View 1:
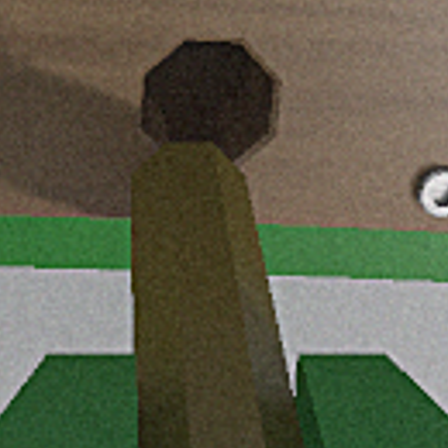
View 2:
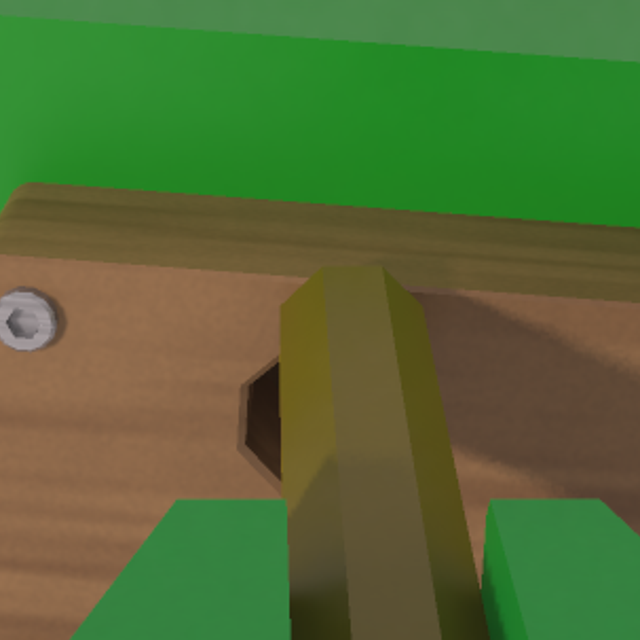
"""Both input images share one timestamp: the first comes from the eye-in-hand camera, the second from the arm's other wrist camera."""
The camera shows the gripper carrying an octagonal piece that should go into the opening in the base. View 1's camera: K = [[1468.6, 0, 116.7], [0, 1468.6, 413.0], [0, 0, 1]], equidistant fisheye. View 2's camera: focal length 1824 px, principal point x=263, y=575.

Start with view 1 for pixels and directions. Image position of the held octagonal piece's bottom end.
x=187, y=197

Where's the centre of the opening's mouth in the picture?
x=208, y=105

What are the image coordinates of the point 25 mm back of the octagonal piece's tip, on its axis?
x=199, y=295

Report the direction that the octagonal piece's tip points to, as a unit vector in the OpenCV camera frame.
[0.00, -0.50, 0.87]

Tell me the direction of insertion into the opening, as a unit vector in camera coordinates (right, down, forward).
[-0.06, -0.51, 0.86]

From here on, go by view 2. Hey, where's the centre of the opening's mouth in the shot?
x=323, y=424

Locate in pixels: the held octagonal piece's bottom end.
x=350, y=334

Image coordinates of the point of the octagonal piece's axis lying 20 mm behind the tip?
x=361, y=432

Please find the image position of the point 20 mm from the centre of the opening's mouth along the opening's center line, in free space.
x=316, y=527

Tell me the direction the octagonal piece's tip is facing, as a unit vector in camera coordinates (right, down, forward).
[0.00, -0.50, 0.87]

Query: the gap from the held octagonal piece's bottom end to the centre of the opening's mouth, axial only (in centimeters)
0.22

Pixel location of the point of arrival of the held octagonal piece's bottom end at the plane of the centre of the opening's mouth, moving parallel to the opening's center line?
x=350, y=324

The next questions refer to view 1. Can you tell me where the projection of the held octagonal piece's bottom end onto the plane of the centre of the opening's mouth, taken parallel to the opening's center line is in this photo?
x=185, y=190

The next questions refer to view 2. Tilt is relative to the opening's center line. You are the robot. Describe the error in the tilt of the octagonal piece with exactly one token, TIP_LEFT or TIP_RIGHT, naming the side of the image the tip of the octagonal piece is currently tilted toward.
TIP_LEFT

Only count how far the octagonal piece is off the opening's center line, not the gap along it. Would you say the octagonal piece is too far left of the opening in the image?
No

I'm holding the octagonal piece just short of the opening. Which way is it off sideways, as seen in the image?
Right.

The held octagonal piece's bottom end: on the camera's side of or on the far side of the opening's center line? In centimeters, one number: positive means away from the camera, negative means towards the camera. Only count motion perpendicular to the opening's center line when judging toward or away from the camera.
-0.99

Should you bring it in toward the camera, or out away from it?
Out away from it
